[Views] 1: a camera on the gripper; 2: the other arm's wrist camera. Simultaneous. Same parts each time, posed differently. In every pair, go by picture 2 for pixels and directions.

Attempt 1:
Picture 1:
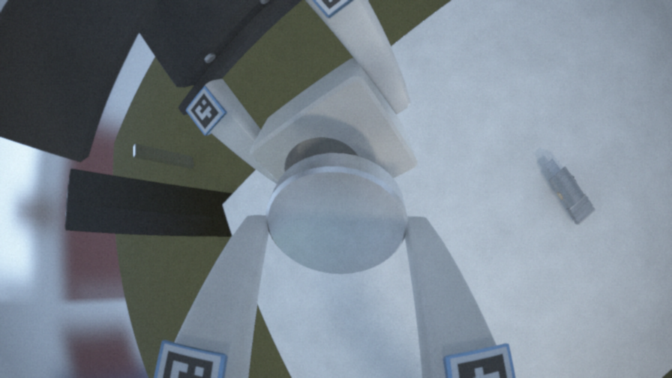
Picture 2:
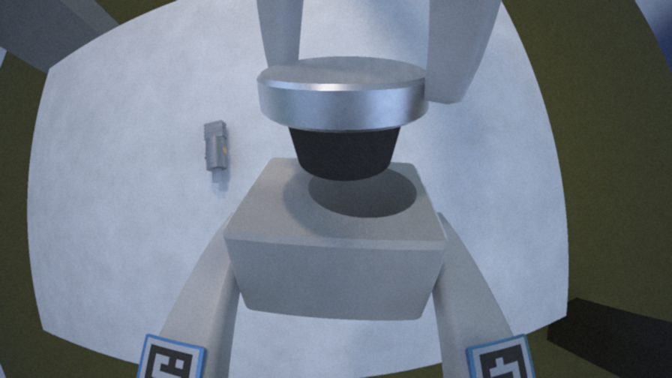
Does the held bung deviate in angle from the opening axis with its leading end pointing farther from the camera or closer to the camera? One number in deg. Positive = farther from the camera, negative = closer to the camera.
6

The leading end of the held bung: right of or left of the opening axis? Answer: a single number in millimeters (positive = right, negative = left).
-5.6
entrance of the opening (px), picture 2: (362, 186)
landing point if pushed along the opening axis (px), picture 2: (343, 178)
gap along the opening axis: 7.3 mm

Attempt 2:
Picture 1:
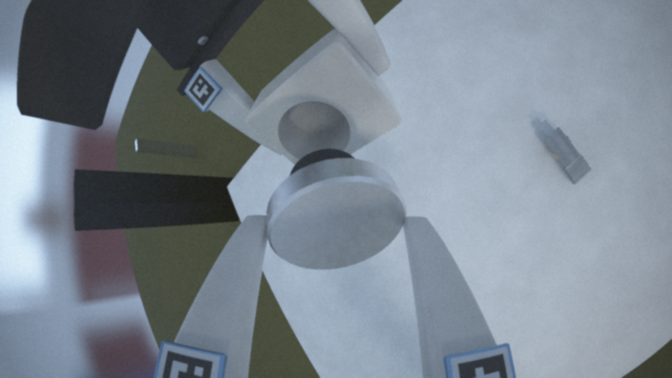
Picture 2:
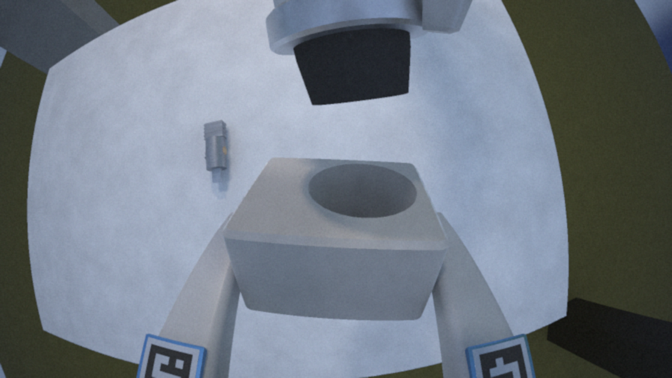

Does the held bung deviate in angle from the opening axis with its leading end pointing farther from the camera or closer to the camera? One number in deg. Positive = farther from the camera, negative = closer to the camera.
-6

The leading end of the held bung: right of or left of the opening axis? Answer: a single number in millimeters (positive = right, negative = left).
-2.2
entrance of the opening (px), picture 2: (362, 186)
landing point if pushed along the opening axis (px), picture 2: (356, 175)
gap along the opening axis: 23.7 mm

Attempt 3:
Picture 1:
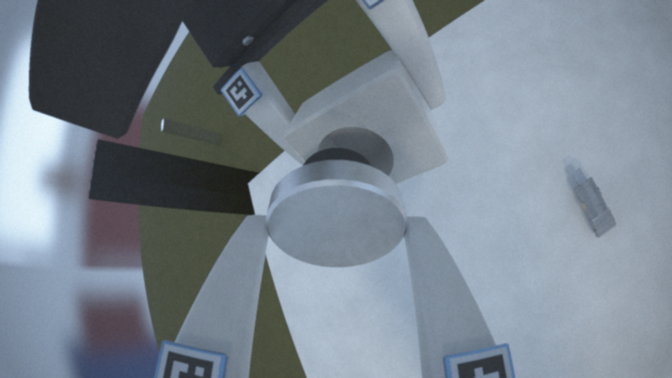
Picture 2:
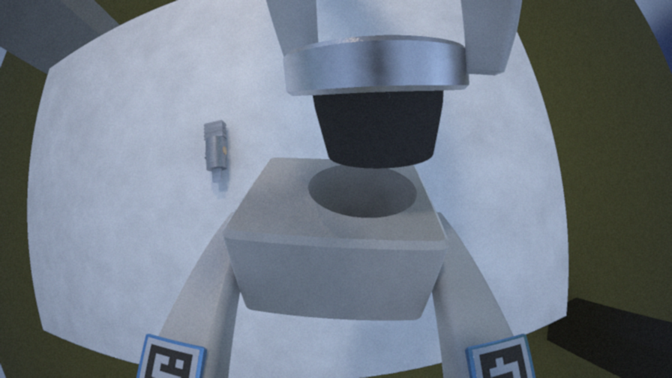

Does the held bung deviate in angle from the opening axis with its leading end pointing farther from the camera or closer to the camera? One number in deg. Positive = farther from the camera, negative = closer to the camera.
-6

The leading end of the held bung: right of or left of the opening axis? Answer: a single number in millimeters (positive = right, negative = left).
3.9
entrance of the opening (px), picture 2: (362, 186)
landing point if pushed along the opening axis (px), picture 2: (376, 193)
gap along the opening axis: 12.1 mm

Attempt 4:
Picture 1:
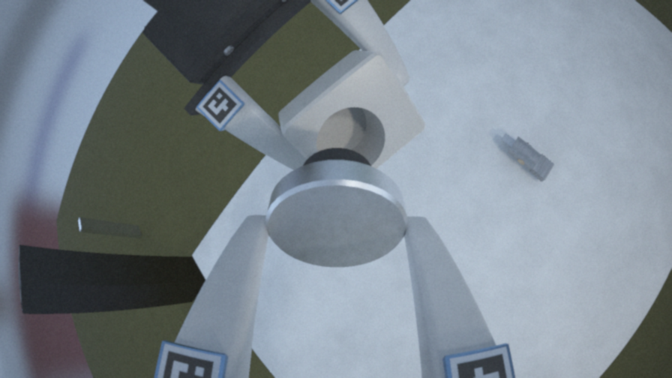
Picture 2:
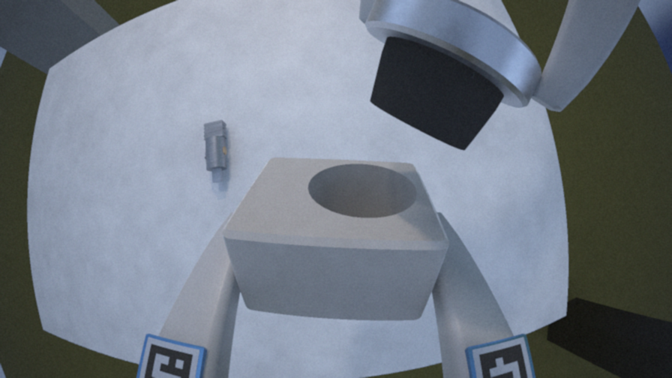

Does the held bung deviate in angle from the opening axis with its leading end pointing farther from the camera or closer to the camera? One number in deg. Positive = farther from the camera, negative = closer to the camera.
-6

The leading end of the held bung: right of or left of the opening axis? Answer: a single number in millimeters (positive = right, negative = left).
12.8
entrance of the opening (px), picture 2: (362, 186)
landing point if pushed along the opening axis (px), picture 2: (408, 193)
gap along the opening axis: 19.9 mm
